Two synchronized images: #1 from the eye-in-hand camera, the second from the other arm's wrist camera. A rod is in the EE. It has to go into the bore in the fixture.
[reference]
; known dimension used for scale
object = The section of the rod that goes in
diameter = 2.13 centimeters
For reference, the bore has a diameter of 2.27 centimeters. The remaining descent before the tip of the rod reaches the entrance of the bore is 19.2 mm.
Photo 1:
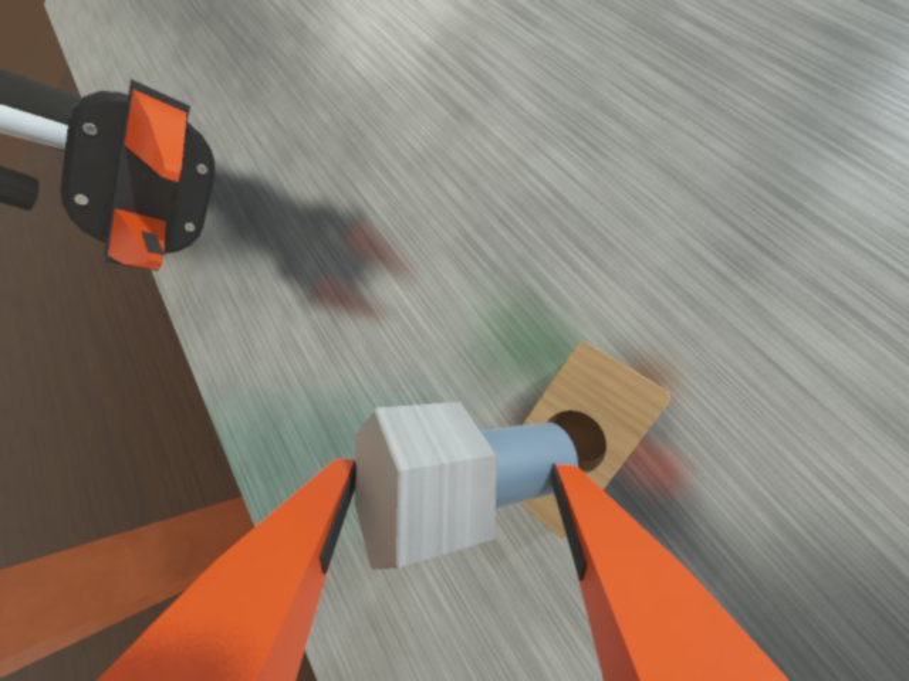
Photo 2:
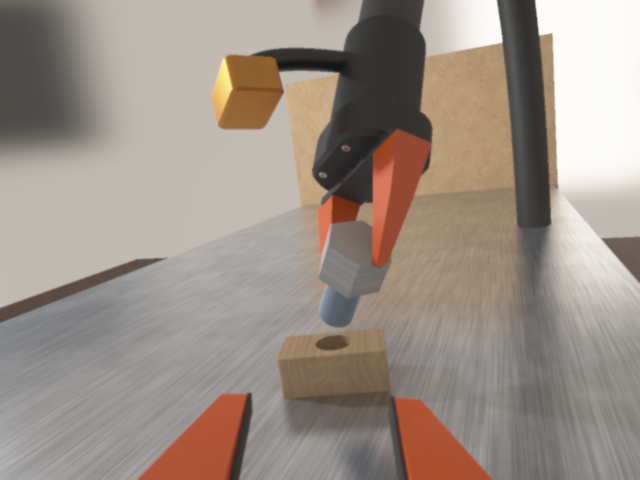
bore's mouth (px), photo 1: (572, 442)
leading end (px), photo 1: (551, 456)
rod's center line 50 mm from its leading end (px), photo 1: (403, 483)
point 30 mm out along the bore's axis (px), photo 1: (557, 458)
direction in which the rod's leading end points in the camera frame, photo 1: [0.87, 0.02, 0.49]
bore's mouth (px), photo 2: (333, 342)
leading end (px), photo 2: (335, 313)
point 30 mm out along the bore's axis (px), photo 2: (327, 295)
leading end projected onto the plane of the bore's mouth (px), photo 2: (339, 343)
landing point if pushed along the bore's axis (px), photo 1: (561, 446)
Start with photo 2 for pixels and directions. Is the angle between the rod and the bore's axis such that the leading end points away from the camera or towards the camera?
away
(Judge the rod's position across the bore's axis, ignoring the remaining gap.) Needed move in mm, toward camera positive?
-2.4 mm
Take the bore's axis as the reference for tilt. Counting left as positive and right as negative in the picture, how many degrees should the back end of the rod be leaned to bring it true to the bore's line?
18°
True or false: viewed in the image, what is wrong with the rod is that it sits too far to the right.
True
